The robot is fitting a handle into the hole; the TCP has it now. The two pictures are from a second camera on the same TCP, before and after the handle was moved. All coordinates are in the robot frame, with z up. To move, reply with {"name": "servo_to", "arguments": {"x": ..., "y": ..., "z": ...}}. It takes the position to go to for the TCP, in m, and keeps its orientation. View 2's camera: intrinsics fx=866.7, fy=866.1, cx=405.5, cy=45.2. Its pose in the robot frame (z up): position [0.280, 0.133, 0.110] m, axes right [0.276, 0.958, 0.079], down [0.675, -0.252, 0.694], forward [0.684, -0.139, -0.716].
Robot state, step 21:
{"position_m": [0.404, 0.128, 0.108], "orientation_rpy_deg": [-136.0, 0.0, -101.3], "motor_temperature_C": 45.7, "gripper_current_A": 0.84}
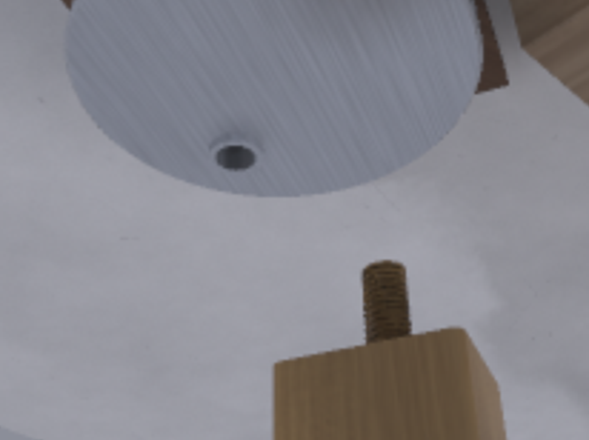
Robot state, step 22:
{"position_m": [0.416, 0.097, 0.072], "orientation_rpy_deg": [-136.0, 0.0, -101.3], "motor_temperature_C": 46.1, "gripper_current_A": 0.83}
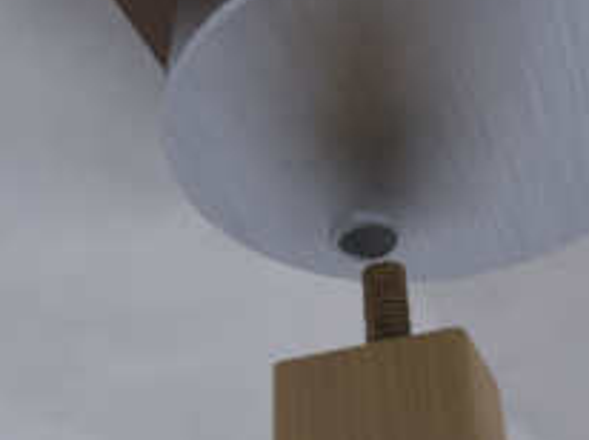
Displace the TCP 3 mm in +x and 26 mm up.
{"name": "servo_to", "arguments": {"x": 0.419, "y": 0.097, "z": 0.098}}
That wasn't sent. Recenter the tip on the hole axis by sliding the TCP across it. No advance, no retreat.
{"name": "servo_to", "arguments": {"x": 0.408, "y": 0.096, "z": 0.072}}
